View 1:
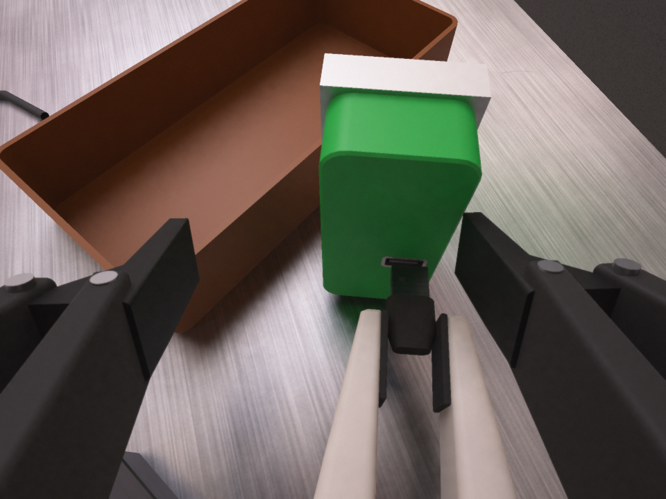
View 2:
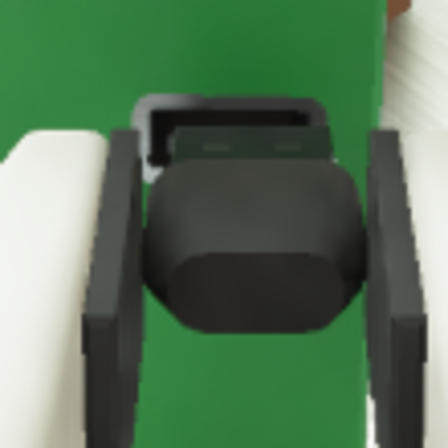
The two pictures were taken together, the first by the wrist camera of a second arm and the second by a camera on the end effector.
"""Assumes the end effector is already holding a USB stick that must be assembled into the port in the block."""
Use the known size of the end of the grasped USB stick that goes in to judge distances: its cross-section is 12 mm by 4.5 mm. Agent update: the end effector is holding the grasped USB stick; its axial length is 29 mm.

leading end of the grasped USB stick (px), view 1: [408, 268]
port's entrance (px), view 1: [403, 263]
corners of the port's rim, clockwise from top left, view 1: [386, 257], [424, 261], [421, 267], [384, 264]
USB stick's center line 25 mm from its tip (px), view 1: [411, 337]
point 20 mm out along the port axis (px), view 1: [403, 319]
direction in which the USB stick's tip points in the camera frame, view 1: [0.08, -0.80, 0.59]
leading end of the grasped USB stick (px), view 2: [252, 154]
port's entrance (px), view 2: [229, 140]
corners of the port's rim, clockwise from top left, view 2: [148, 107], [312, 111], [310, 172], [147, 169]
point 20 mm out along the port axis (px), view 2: [226, 260]
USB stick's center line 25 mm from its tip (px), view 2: [255, 269]
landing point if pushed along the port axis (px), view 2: [252, 143]
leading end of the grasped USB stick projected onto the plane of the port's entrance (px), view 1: [408, 263]
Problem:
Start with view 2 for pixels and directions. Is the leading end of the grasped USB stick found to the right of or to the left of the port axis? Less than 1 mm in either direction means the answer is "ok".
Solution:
right
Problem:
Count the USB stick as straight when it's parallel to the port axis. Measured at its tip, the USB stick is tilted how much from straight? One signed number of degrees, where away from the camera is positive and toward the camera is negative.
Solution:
+7°
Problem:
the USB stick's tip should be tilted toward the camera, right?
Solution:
yes
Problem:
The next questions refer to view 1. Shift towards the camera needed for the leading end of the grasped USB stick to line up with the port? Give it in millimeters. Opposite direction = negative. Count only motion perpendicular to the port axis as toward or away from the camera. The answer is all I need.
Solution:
0.5
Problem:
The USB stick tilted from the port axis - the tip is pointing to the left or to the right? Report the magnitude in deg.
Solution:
left, 1 degree
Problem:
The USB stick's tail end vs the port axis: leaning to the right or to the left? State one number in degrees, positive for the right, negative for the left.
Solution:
1
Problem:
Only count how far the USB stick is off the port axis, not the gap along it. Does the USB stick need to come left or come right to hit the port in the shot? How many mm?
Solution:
Left, 1.7 mm
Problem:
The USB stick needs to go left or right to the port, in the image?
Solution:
Left
